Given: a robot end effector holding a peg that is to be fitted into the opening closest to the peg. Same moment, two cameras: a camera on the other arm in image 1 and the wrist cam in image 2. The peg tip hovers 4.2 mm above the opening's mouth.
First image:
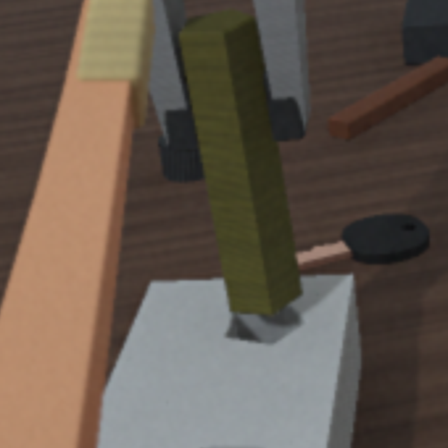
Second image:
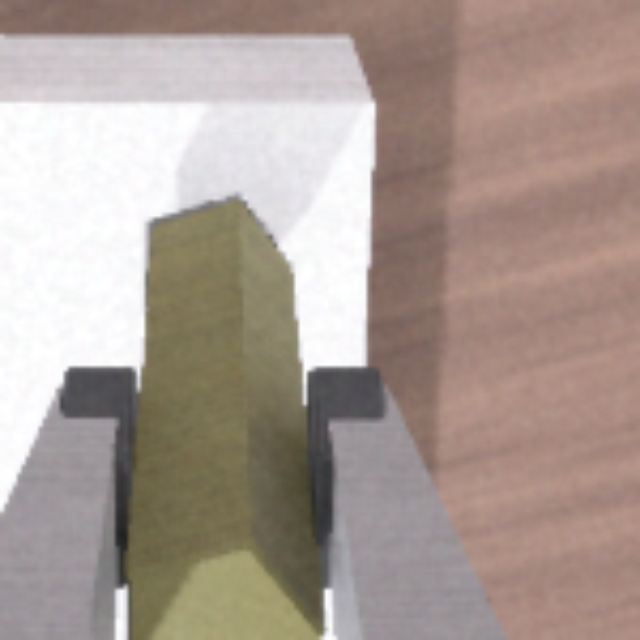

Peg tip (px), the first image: (264, 299)
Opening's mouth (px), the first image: (264, 322)
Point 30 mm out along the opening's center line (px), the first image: (248, 193)
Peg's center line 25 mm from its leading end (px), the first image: (245, 192)
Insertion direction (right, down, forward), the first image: [0.09, 0.94, 0.33]
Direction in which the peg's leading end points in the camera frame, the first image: [0.14, 0.94, 0.31]
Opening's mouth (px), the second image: (212, 266)
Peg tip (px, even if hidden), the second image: (215, 266)
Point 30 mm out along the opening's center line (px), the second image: (227, 412)
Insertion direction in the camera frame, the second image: [-0.01, -0.25, 0.97]
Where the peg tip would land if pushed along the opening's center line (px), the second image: (214, 249)
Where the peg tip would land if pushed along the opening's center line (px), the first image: (266, 317)
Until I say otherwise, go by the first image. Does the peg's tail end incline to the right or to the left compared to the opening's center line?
Left
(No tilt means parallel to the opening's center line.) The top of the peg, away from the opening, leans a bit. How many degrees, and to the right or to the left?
3° to the left
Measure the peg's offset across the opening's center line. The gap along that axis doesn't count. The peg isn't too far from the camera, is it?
Yes, it is.
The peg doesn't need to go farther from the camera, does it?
No, it doesn't.
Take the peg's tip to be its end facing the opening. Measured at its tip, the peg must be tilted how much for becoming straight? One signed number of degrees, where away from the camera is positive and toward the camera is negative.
+2°
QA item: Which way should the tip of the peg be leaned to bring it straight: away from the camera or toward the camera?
The tip should be leaned 2° away from the camera.
